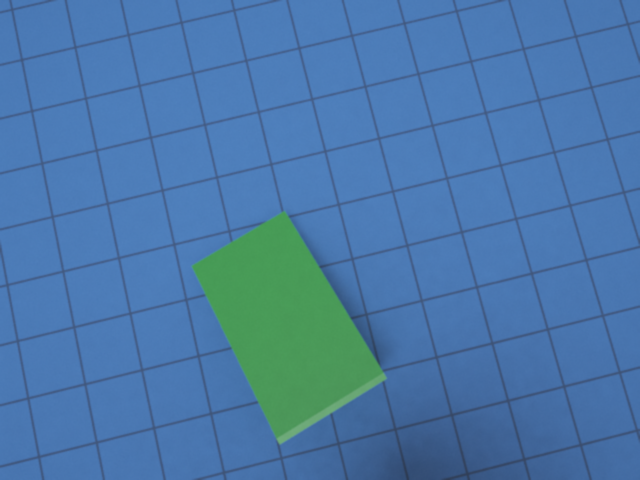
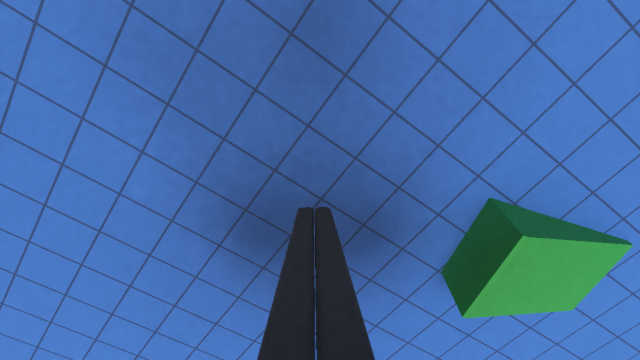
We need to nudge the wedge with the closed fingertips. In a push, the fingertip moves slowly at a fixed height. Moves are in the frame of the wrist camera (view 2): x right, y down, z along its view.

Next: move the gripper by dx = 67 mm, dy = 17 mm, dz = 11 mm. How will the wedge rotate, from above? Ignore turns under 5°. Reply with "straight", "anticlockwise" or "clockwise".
straight

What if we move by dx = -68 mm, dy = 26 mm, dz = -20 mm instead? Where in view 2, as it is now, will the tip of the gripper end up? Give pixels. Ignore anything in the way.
[56, 325]
